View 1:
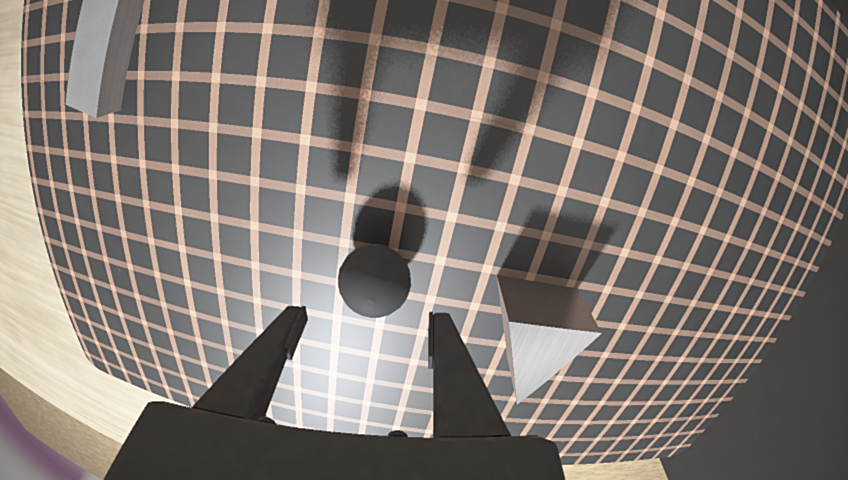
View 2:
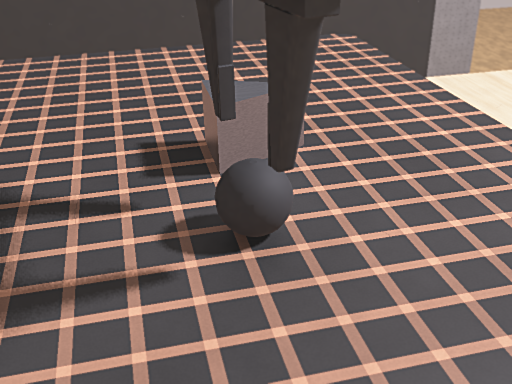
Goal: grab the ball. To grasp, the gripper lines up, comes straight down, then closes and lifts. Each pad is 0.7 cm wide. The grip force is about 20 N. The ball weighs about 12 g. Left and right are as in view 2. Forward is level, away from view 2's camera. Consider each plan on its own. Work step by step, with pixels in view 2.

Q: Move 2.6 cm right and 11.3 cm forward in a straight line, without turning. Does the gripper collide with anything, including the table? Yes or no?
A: Path of the gripper's tip: [250, 140] to [297, 61]
Height above the table: 4.3 cm to 4.3 cm
Nothing is in the way.
Answer: No

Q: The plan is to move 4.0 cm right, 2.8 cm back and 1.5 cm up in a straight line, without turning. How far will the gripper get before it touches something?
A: Path of the gripper's tip: [250, 140] to [364, 130]
Height above the table: 4.3 cm to 5.8 cm
Nothing is in the way.
Answer: All the way

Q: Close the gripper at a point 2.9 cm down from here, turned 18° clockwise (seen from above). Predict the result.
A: Open fingertips: [247, 176] and [257, 232]
Their height above the table: 1.4 cm
Way in: clear.
The fingers overlap it by 1.9 cm from their tips.
Width at the pads: 3.3 cm
Once gripped, the pads press on it head-on.
Weight: about 12 g
Center of mass: [254, 197], 0.1 cm horizontally from the middle of where it's gripped
The pads can hold that.
Answer: It's held firmly, and lifts cleanly.
